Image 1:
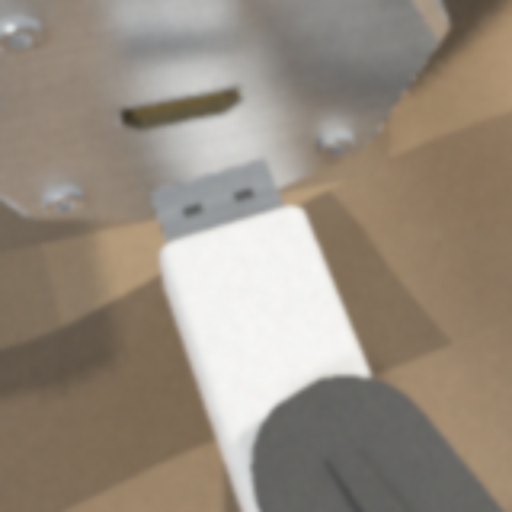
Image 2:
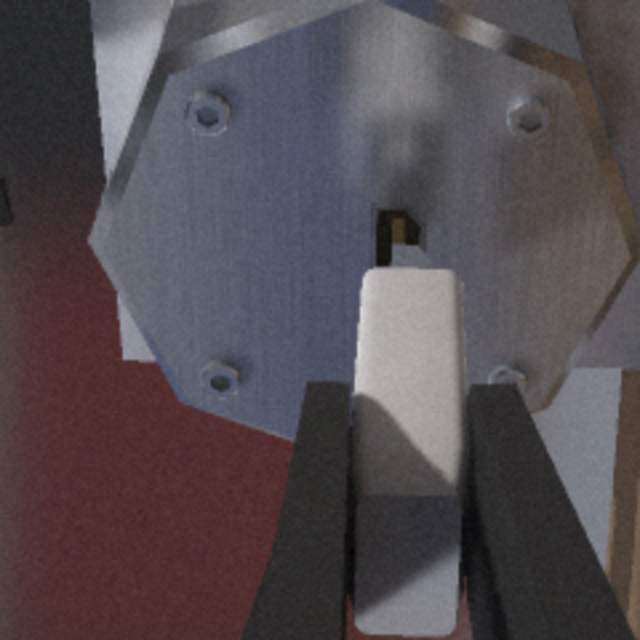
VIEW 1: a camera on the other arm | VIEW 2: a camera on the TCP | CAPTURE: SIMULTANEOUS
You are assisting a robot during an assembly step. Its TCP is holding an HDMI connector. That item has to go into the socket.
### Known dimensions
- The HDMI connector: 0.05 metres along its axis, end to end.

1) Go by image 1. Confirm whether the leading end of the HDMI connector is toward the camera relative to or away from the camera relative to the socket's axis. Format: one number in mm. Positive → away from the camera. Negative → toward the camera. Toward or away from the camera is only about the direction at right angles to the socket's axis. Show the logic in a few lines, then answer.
Image 1: leading end at (208, 183), socket at (181, 110)
Image 2: leading end at (410, 301), socket at (397, 264)
Let g be the gap along the axis, d the offset away from image 1's camera, and s the offset to the right in image 1
s ≈ 1.1 mm
In image 1 it looks 9.1 mm out along the axis: 0.83 g + 0.56 d = 9.1
In image 2 it looks 1.4 mm across the axis (right is positive): 1.0 d - 0.02 s = 1.4
Solving: g = 10.0 mm, d = 1.4 mm
Final answer: 1.4

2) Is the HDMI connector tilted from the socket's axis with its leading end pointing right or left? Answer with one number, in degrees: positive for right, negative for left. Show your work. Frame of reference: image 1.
Leading end at (208, 183)
20 mm back along its center line: (262, 325)
If it were straight, that would be at (245, 332)
The difference has a component of 18.1 px right
At about 9.0 px/mm, that's 18.1 / 9.0 = 2.0 mm
Its rear end leans asin(2.0 / 20) = 6° that way, so its leading end points left
Final answer: -6

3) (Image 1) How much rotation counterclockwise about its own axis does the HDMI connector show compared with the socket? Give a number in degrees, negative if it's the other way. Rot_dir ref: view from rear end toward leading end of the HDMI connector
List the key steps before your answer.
Across its leading end, its midline runs from (151, 200) to (265, 166)
Matched to the socket, that would run from (151, 200) to (265, 166)
So it's rolled about 0°
Final answer: 0
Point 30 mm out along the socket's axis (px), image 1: (234, 328)
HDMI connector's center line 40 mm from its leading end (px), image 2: (408, 502)
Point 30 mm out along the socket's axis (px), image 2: (399, 416)
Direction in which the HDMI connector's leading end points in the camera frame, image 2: [0.03, -0.49, 0.87]
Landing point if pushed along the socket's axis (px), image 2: (409, 256)
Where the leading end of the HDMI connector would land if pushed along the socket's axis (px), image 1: (191, 114)
